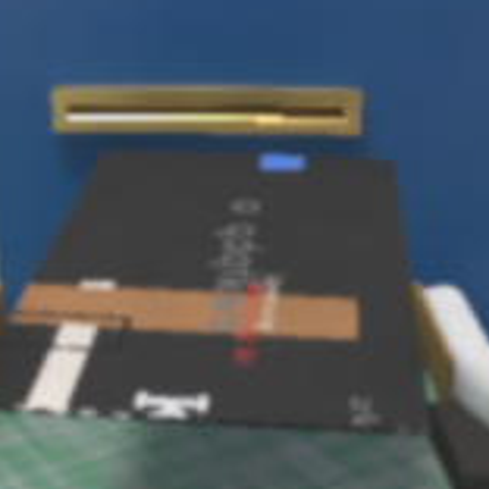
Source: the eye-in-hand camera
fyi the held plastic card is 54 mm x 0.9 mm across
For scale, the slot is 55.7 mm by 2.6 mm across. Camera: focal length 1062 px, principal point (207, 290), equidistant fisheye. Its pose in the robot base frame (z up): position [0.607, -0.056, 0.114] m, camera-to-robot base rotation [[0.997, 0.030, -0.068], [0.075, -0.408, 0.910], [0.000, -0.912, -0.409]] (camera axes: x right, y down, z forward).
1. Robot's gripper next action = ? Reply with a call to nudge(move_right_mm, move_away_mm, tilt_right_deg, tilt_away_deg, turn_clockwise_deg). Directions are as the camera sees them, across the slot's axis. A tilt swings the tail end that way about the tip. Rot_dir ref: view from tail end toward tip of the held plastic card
nudge(-8.3, -3.8, 4, -4, 0)
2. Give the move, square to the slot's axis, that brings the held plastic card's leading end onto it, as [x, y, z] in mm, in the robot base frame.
[-8.2, -0.4, 4.1]
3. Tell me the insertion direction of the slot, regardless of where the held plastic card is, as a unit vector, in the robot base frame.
[-0.05, 1.00, 0.00]
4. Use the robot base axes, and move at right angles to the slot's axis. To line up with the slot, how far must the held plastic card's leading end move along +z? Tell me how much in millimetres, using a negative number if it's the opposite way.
4
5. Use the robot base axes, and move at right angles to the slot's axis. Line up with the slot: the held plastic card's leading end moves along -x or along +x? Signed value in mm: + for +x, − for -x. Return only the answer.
-8
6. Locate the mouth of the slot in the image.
(206, 111)
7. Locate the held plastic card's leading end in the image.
(247, 155)
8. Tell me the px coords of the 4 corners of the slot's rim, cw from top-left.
(67, 105), (346, 107), (345, 119), (67, 117)
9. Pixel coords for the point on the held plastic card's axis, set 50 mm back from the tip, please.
(222, 277)
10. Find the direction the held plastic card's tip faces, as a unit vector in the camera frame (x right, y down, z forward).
[0.11, -0.46, 0.88]
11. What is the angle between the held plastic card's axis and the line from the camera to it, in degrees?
20.8°
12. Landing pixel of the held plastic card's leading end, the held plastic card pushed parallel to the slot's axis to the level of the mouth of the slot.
(247, 131)
